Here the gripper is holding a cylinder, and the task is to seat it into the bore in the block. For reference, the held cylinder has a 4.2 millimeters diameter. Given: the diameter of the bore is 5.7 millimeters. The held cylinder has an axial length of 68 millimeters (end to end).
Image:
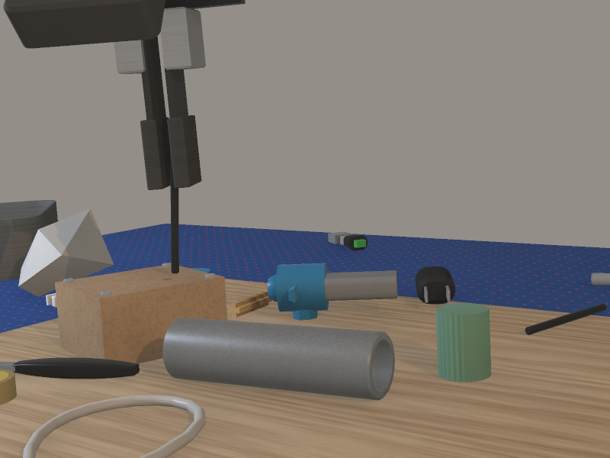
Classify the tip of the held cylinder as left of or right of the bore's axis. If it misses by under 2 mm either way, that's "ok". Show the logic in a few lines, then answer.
Bottom at (175, 273), bore at (168, 279)
Gap along the axis ≈ 2.0 mm
Pushed straight in, it lands at (175, 277)
Its miss has a component of 6.7 px right
Scale that way ≈ 1.94 px/mm
Offset = 6.7 / 1.94 = 3.5 mm
So: Right
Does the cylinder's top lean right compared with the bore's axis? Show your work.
Bottom at (175, 273)
30 mm back along its center line: (174, 216)
If it were straight, that would be at (170, 216)
The difference has a component of 3.9 px right
At about 1.95 px/mm, that's 3.9 / 1.95 = 2.0 mm
Its top leans asin(2.0 / 30) = 4° that way, so its bottom points left
So: Yes
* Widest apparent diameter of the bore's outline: 11 px
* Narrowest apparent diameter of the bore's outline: 2 px
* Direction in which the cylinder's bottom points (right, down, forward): [-0.02, 0.98, 0.17]
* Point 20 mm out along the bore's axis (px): (165, 241)
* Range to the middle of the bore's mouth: 49.4 cm
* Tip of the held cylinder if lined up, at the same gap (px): (168, 275)
